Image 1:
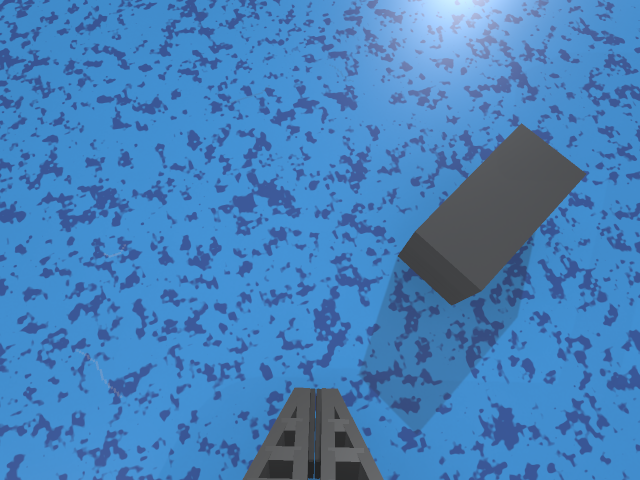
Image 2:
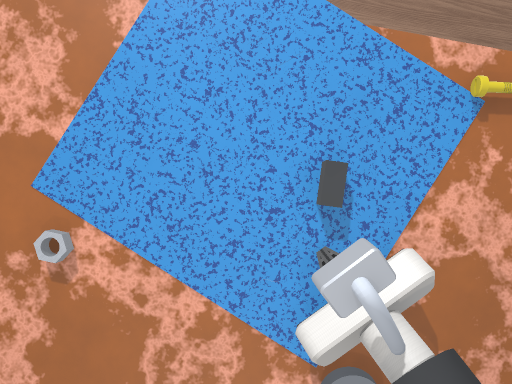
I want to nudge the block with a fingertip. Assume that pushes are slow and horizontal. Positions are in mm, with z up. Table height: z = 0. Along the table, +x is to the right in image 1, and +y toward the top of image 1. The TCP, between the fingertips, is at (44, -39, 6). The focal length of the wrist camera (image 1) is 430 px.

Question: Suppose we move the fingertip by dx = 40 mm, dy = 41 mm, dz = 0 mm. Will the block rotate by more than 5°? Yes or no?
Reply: No

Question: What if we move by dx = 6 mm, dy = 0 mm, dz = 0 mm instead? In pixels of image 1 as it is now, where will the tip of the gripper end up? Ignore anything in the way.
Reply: (335, 397)
